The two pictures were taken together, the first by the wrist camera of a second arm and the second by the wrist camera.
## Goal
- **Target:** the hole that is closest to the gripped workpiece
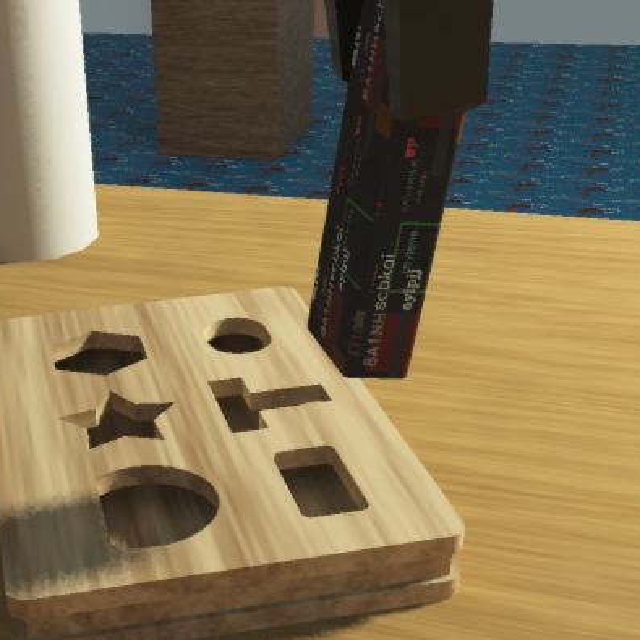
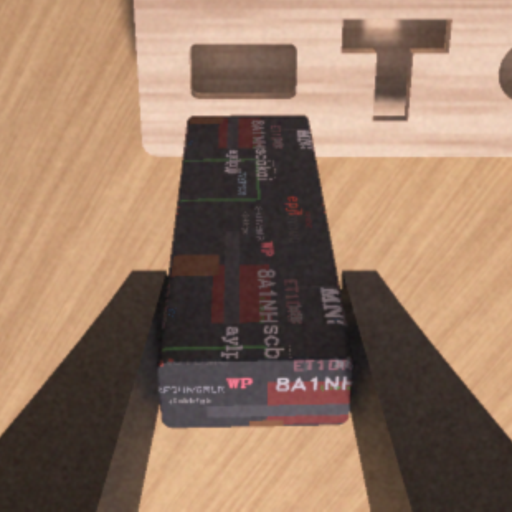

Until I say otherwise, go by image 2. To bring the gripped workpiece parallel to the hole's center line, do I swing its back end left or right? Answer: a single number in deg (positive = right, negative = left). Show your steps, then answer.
Tip at (248, 141)
50 mm back along its center line: (252, 274)
If it were straight, that would be at (246, 240)
The difference has a component of 7.4 px right
At about 5.18 px/mm, that's 7.4 / 5.18 = 1.4 mm
Its back end leans asin(1.4 / 50) = 2° that way, so its tip points left
So: -2
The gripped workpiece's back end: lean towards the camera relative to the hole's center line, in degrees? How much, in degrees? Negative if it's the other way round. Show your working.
If it were straight, the gripped workpiece would be seen about 22° from end-on
It's seen about 31° from end-on
Its back end leans 31 - 22 = 9° away from the camera, so its tip points towards the camera
So: -9
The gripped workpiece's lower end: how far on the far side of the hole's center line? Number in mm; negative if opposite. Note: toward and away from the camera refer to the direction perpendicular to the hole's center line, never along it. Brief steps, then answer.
Image 2: tip at (248, 141), hole at (243, 71)
Image 1: tip at (354, 352), hole at (318, 479)
Let g be the gap along the axis, d the offset away from image 2's camera, and s the offset to the right in image 2
s ≈ 2.0 mm
In image 2 it looks 17.9 mm out along the axis: 0.29 g + 0.96 d - 0.02 s = 17.9
In image 1 it looks 31.0 mm out along the axis: 0.84 g + 0.14 d + 0.52 s = 31.0
Solving: g = 34.3 mm, d = 8.3 mm
So: 8.3
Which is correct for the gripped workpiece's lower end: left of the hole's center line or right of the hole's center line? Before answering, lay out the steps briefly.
Tip at (248, 141), hole at (243, 71)
Gap along the axis ≈ 34.0 mm
Pushed straight in, it lands at (249, 99)
Its miss has a component of 6.6 px right
Scale that way ≈ 3.33 px/mm
Offset = 6.6 / 3.33 = 2.0 mm
So: Right
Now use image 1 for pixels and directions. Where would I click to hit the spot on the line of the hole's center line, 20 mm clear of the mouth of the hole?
(320, 410)
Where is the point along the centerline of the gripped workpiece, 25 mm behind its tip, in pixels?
(374, 251)
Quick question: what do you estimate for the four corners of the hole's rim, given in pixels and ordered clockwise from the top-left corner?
(269, 453), (332, 444), (371, 508), (303, 518)
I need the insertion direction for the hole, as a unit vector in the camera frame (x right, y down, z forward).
[0.05, 0.84, 0.54]
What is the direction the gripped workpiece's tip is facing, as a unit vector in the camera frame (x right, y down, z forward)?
[-0.10, 0.86, 0.49]
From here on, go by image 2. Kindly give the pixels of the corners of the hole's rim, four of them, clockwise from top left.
(188, 43), (297, 43), (296, 98), (190, 98)
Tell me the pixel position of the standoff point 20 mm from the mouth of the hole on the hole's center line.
(242, 92)
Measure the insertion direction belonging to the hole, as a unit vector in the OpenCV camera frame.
[0.00, -0.34, 0.94]
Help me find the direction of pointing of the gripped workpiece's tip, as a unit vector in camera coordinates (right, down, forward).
[-0.02, -0.48, 0.87]
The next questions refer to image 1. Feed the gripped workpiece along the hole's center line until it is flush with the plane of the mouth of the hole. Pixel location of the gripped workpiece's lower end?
(349, 471)
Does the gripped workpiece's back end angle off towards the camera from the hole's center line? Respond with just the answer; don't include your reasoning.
No
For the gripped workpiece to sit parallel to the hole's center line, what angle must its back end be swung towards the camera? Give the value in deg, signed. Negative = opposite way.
4
